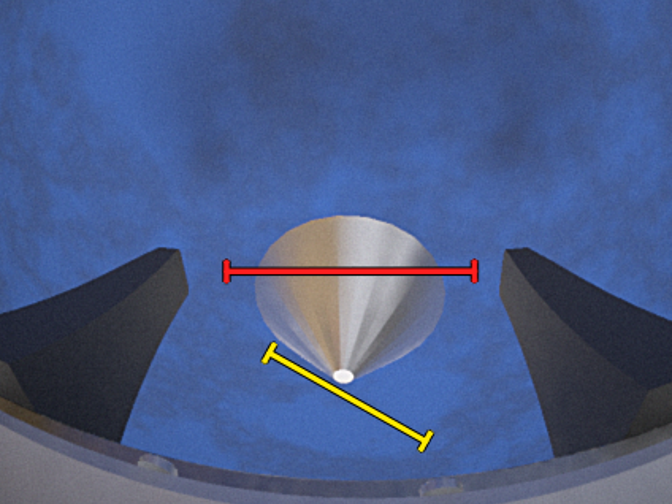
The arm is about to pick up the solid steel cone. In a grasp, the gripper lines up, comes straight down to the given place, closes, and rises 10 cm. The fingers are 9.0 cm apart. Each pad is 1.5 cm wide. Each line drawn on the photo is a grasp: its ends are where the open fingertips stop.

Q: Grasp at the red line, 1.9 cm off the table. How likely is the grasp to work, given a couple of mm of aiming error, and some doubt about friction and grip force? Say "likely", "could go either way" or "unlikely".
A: unlikely
